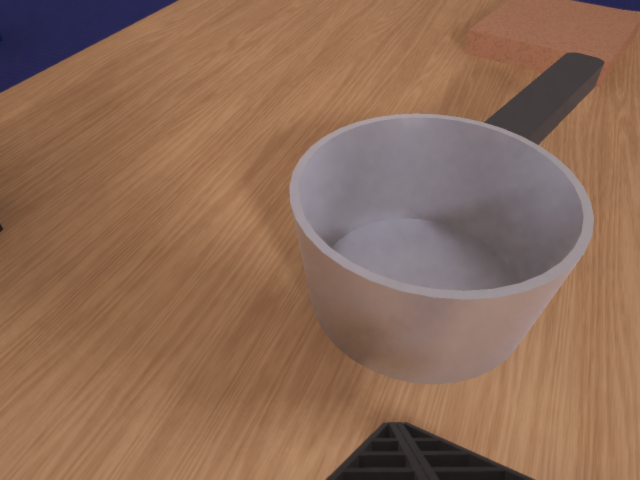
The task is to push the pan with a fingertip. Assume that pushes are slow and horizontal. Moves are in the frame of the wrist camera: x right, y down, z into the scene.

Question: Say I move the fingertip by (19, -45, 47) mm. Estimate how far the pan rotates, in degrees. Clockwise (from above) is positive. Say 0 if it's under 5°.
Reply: 0
